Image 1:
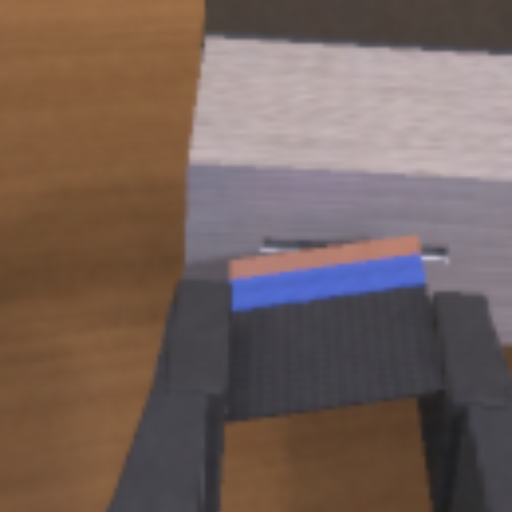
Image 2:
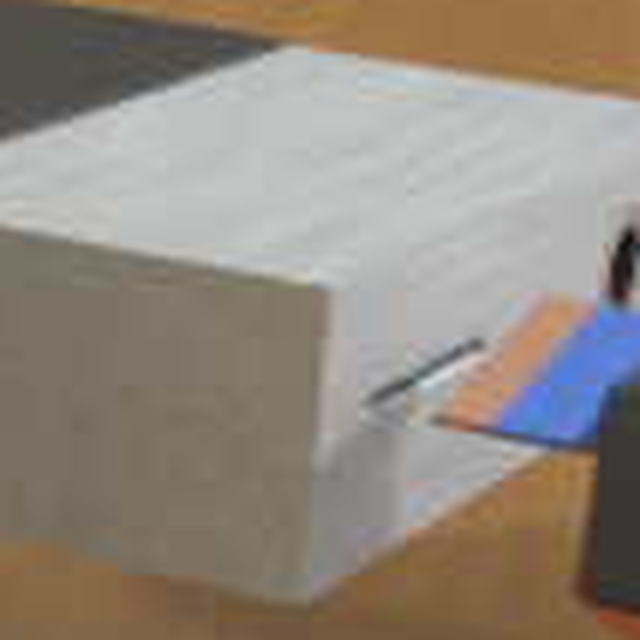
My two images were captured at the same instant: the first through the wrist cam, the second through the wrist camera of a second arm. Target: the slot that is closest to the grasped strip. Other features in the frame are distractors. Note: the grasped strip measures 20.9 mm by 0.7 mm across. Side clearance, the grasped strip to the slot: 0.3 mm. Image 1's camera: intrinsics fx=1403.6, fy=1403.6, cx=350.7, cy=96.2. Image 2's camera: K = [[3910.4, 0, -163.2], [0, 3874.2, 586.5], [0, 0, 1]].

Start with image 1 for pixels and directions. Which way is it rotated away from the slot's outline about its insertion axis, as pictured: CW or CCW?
CCW

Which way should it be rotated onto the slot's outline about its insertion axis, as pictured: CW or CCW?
CW

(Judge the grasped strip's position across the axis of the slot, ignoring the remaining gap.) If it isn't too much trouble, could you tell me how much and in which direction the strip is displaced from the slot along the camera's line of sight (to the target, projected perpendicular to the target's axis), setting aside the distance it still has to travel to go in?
3.6 mm toward the camera

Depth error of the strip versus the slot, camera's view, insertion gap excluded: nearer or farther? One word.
nearer

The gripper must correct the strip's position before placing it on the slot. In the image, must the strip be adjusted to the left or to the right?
To the right

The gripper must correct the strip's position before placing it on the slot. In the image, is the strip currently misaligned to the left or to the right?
To the left

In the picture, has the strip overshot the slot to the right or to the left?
It has overshot to the left.

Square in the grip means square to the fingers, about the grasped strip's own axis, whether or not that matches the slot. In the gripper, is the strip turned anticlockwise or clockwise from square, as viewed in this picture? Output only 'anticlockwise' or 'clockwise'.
anticlockwise
